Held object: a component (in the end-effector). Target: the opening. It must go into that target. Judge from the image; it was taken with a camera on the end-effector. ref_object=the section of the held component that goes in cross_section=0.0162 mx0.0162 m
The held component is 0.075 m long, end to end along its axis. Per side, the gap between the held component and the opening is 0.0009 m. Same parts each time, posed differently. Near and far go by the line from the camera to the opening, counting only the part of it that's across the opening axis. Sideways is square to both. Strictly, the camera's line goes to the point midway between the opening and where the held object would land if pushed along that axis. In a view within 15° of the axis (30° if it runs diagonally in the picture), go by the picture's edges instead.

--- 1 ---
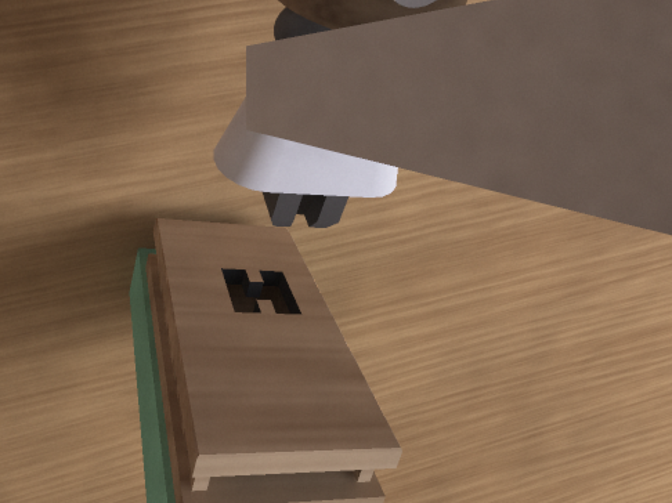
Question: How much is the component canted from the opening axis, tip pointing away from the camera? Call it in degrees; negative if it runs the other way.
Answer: 11
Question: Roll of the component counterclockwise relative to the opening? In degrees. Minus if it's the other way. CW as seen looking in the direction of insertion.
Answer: 1
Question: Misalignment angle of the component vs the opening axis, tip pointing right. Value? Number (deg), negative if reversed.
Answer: -3
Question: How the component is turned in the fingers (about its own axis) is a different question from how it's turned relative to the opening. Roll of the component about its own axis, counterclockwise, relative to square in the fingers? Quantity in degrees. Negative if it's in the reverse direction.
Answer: -18
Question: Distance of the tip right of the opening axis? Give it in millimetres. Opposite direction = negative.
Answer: 2.4
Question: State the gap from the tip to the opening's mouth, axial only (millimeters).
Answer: 29.9 mm

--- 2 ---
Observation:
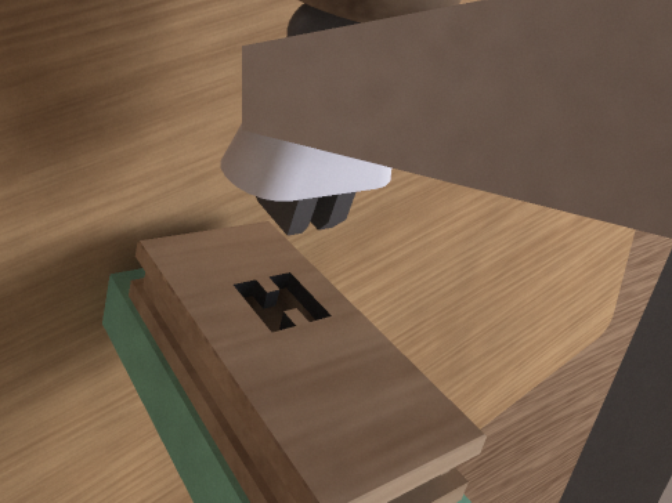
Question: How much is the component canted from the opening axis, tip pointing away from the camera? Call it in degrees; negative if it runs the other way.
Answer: 4
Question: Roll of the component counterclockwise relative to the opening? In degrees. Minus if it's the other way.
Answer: 0
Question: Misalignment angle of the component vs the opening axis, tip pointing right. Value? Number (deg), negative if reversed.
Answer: -3
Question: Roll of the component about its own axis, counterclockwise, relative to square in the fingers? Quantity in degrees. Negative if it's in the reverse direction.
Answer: 0
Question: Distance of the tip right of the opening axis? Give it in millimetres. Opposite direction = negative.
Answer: -2.0
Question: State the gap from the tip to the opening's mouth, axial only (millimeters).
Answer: 24.6 mm

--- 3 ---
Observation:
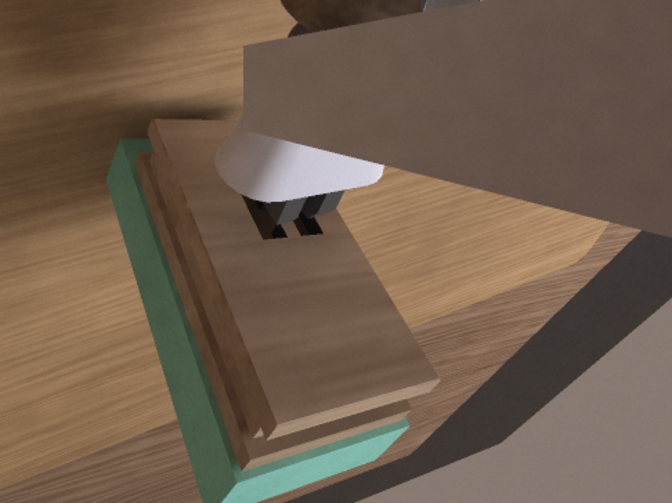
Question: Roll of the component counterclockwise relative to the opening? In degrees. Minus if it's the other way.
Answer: 3
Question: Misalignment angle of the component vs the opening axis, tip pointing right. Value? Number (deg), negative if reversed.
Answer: 5
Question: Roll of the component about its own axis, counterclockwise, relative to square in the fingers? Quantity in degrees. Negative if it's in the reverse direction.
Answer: 0
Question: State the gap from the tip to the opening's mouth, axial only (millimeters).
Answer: 6.5 mm

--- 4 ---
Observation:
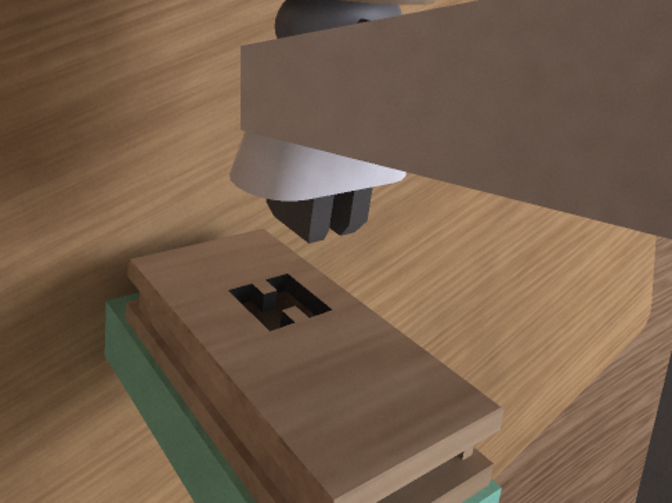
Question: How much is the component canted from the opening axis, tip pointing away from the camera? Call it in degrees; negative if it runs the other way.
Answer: 1
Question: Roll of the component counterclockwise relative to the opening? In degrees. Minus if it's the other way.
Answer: 0
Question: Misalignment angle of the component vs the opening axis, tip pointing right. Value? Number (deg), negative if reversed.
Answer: -2
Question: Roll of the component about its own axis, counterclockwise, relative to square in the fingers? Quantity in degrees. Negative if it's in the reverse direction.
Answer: 0
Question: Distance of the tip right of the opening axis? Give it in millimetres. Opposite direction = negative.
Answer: 6.1
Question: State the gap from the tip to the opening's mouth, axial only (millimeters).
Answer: 21.3 mm
